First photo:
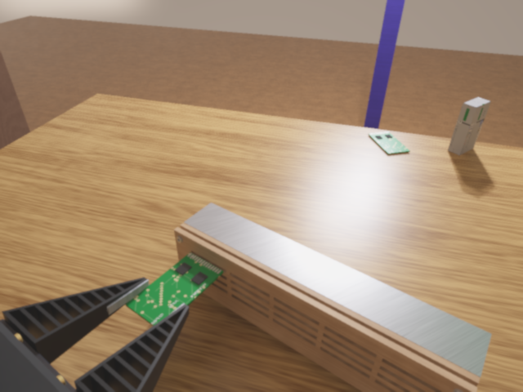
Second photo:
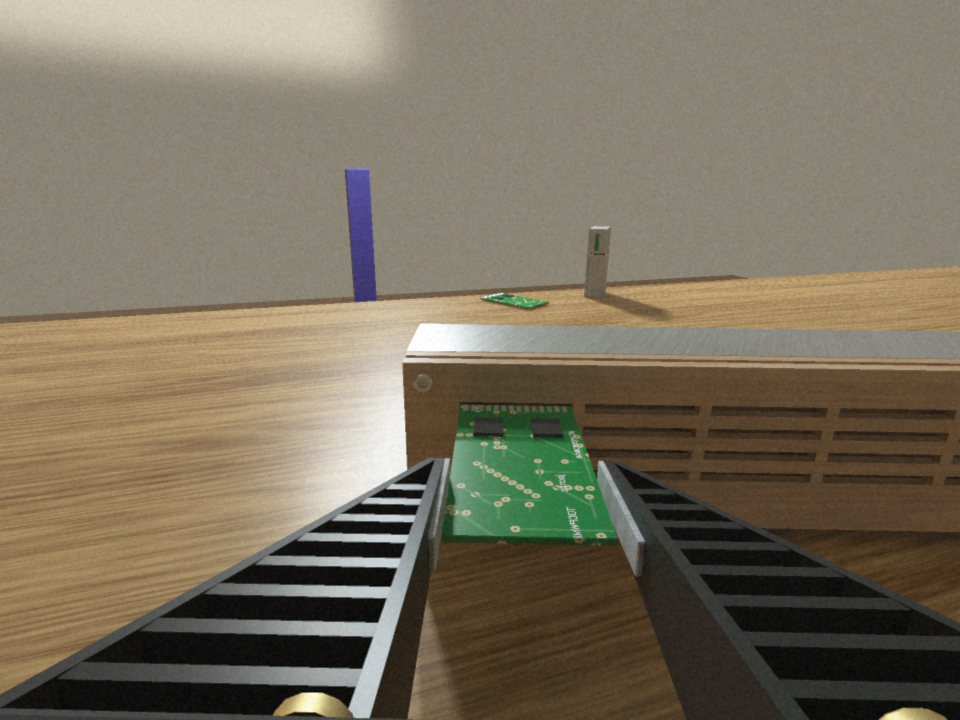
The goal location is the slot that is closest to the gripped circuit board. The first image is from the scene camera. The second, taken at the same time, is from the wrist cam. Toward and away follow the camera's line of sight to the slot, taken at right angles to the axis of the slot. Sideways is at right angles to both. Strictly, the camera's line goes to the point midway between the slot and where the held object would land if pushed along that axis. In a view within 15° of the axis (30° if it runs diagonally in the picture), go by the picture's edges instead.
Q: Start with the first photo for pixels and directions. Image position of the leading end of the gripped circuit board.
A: (206, 262)
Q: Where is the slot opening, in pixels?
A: (208, 261)
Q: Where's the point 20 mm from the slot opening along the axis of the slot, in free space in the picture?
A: (187, 279)
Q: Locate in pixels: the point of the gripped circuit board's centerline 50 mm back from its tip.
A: (148, 312)
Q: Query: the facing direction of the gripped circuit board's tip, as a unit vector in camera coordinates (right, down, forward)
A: [0.58, -0.47, 0.67]
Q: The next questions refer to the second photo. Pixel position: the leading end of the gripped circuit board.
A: (515, 407)
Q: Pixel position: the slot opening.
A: (516, 407)
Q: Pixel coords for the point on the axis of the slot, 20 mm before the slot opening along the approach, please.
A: (519, 442)
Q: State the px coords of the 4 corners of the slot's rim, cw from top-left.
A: (459, 401), (573, 403), (572, 413), (459, 411)
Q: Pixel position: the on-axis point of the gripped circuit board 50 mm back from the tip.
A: (527, 524)
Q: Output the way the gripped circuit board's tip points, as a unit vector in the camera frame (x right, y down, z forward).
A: [0.02, -0.33, 0.94]
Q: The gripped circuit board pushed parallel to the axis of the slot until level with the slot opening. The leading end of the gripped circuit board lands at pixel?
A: (515, 405)
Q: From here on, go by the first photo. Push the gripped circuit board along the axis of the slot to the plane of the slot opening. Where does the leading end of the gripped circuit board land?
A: (208, 260)
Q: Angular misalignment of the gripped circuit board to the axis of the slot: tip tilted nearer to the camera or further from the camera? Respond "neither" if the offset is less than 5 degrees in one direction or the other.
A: neither
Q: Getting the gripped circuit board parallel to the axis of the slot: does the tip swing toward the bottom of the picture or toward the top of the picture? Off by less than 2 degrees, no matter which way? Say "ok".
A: ok
